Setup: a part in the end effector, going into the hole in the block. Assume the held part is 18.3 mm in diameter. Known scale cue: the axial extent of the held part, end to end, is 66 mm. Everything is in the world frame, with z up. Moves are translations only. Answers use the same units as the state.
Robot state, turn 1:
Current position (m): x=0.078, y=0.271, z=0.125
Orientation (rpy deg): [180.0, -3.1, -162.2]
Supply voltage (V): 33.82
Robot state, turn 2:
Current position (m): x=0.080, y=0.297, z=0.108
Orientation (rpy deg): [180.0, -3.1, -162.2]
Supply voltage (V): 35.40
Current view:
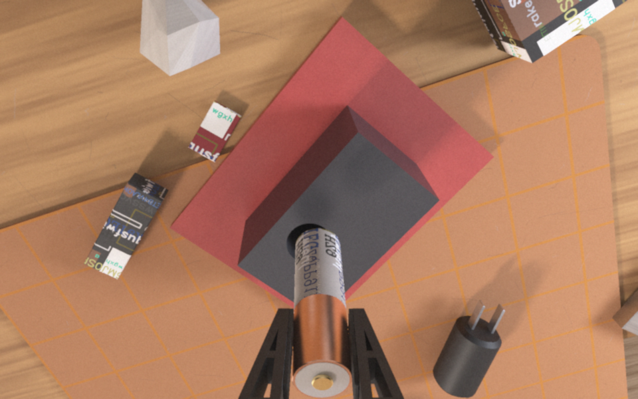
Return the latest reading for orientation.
[180.0, -3.1, -162.2]

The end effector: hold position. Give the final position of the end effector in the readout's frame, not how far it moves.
x=0.080, y=0.297, z=0.108

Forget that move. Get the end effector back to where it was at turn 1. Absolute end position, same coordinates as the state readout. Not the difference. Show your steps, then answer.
Now at x=0.080, y=0.297, z=0.108
Move by x=-0.002, y=-0.026, z=0.017
x: 0.080 - 0.002 = 0.078
y: 0.297 - 0.026 = 0.271
z: 0.108 + 0.017 = 0.125
So: x=0.078, y=0.271, z=0.125
